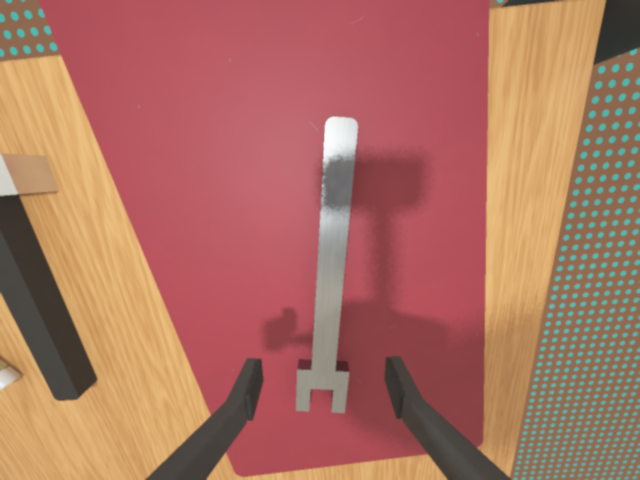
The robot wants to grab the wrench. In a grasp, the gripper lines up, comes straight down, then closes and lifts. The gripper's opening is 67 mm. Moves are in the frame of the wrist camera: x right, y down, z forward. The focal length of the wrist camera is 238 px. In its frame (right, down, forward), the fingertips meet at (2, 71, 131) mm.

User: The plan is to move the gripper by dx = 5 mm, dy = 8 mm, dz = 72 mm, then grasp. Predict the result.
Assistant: It's held firmly, and lifts cleanly.
